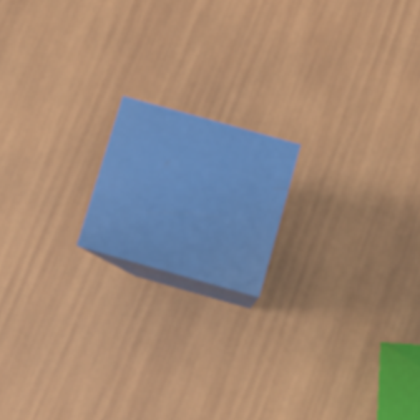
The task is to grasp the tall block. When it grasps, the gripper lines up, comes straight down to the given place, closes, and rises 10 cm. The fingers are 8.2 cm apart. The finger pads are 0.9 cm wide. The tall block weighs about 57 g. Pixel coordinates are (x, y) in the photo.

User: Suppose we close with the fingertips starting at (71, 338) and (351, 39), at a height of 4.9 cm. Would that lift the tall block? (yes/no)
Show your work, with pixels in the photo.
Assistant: Way in: clear.
The fingers overlap it by 3.4 cm from their tips.
Width at the pads: 3.4 cm
Once gripped, the pads press on it head-on.
Weight: about 57 g
Center of mass: (199, 224), 0.2 cm horizontally from the middle of where it's gripped
The pads can hold that.
Answer: yes
